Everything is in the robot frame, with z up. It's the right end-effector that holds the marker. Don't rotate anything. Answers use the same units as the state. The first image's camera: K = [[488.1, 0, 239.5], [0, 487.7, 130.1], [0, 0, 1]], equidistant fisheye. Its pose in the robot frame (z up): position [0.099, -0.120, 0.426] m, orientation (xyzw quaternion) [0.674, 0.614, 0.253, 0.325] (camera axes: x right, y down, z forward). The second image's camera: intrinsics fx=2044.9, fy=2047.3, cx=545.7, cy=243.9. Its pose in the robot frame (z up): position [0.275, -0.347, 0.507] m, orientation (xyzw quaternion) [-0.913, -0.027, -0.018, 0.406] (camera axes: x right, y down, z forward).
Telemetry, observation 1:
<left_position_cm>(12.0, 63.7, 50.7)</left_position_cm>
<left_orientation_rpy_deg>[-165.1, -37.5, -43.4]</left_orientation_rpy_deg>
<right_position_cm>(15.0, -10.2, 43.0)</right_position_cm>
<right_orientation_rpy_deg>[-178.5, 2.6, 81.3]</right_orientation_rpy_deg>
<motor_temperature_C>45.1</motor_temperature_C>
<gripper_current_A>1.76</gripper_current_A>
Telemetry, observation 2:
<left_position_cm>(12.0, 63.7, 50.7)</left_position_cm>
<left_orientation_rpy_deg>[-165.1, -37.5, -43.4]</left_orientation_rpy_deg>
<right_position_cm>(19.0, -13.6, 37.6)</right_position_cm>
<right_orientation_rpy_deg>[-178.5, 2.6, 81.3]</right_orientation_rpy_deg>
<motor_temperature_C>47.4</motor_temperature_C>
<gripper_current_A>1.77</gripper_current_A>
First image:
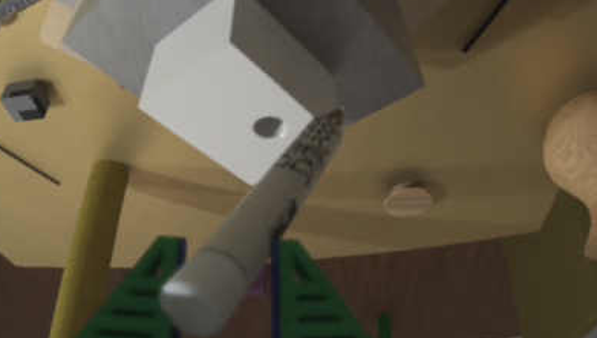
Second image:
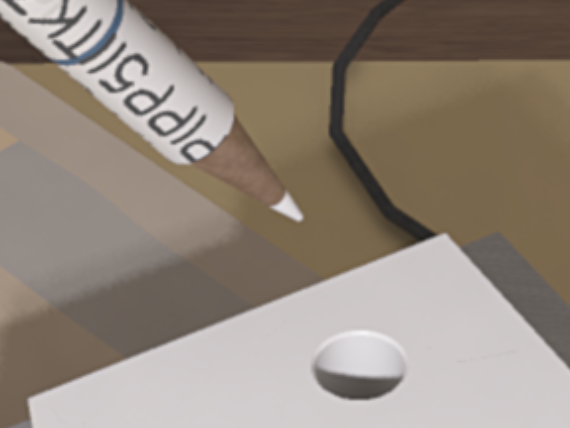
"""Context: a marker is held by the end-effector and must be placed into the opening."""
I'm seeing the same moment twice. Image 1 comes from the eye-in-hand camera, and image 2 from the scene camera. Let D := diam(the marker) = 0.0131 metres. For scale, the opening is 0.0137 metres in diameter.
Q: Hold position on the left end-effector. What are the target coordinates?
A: (12.0, 63.7, 50.7)
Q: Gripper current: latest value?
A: 1.77 A
